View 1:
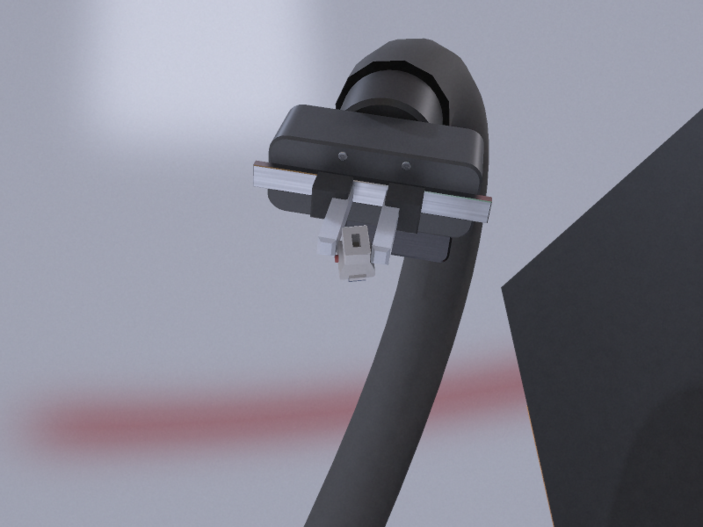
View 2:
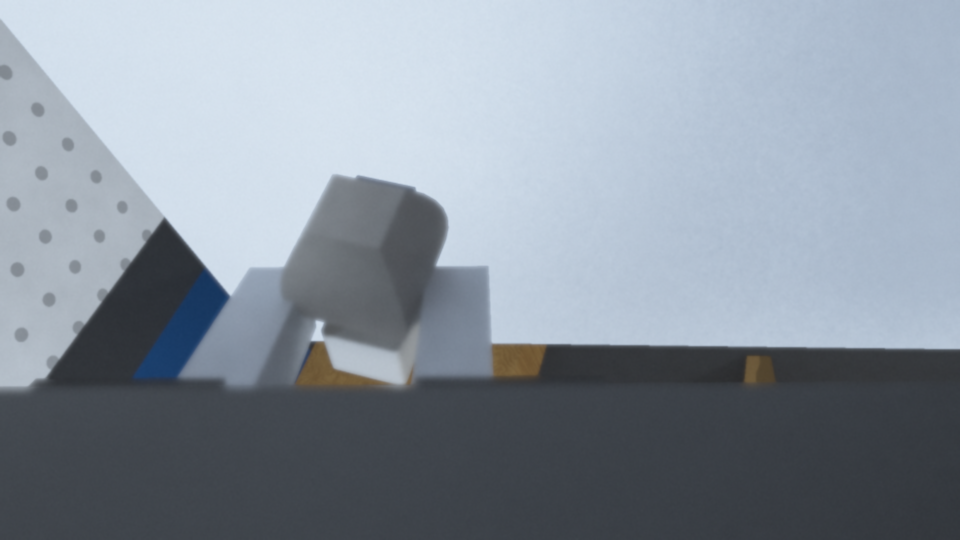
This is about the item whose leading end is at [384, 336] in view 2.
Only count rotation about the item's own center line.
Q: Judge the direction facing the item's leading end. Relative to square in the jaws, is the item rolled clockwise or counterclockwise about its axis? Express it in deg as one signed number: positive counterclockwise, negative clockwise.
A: 17
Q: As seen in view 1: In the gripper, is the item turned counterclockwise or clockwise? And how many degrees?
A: 17° counterclockwise
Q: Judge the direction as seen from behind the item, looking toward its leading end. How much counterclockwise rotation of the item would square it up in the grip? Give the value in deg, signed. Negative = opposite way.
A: 17
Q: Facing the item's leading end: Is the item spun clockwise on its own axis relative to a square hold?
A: No
